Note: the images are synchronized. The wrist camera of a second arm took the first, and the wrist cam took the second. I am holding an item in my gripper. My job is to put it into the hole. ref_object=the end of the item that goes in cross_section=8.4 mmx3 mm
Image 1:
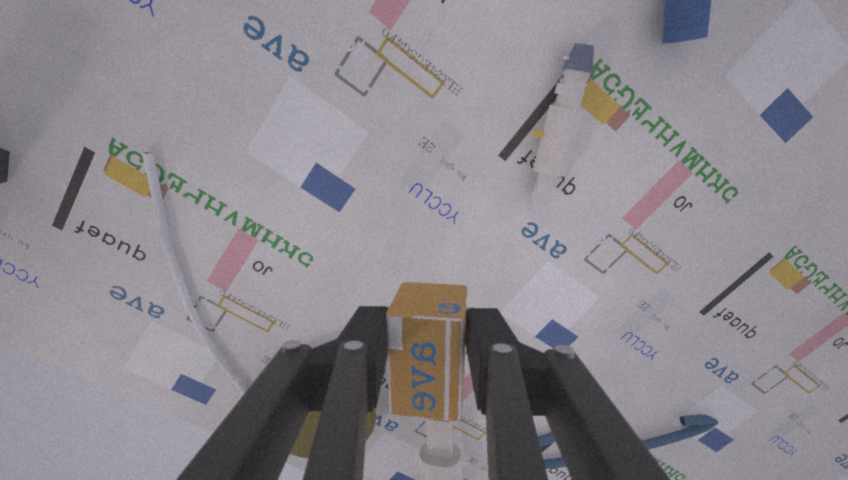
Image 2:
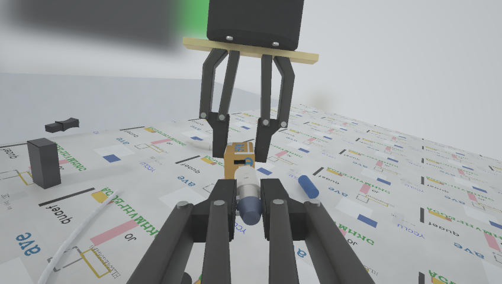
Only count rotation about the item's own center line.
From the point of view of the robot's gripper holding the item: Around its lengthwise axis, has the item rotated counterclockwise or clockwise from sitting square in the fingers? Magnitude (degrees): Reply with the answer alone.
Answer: 6 degrees counterclockwise
